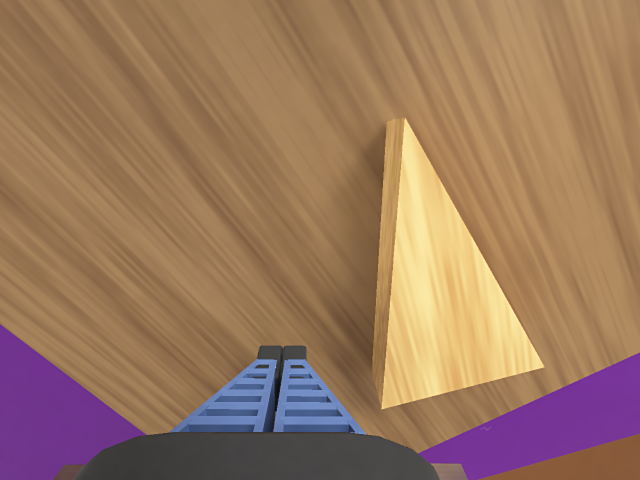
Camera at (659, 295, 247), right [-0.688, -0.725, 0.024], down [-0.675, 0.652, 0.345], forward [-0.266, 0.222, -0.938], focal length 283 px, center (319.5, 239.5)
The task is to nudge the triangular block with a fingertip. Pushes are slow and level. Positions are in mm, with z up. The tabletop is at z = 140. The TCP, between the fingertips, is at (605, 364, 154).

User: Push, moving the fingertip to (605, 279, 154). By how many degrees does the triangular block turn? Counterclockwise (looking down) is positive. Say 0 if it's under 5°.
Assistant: -33

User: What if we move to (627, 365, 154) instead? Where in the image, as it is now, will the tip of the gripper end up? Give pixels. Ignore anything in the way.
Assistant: (239, 329)

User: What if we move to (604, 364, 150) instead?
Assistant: (285, 355)
